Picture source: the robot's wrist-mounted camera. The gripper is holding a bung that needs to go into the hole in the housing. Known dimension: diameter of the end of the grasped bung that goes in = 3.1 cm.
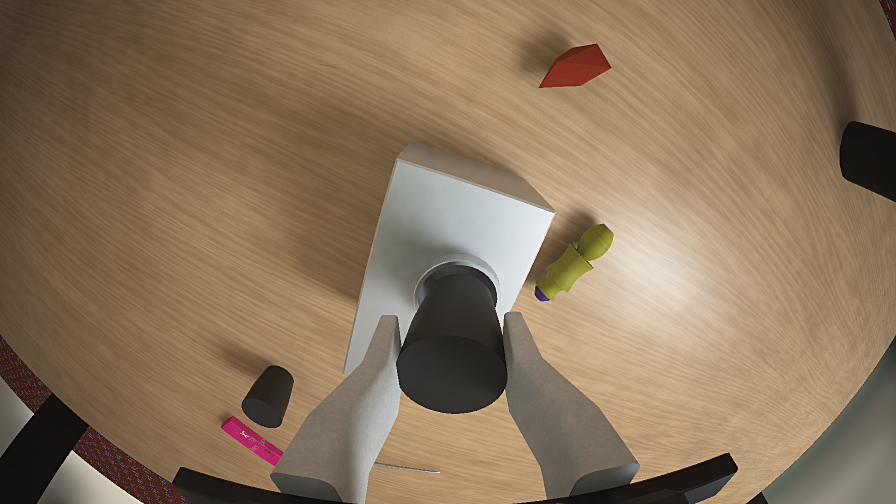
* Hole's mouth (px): (457, 300)
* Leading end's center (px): (459, 302)
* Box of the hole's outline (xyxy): [418, 265, 497, 332]
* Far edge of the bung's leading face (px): (460, 328)
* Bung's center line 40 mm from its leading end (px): (450, 376)
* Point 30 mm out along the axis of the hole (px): (460, 348)
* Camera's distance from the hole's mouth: 14.2 cm
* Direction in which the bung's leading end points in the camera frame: [0.09, -0.42, 0.90]
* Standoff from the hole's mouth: 5 mm
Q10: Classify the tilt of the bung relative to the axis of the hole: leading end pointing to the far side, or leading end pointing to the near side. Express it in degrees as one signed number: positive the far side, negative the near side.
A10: -1
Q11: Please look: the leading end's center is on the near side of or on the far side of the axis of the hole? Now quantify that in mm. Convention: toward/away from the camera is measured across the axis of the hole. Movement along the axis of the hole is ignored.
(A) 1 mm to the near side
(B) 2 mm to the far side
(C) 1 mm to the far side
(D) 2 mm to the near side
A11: D
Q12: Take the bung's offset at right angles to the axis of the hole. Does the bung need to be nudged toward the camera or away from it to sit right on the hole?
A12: Away from it
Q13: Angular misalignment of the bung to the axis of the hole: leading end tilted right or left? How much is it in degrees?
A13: Right, 6°
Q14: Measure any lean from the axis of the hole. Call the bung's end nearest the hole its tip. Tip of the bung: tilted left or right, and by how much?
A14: Right by 6°
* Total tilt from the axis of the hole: 6°
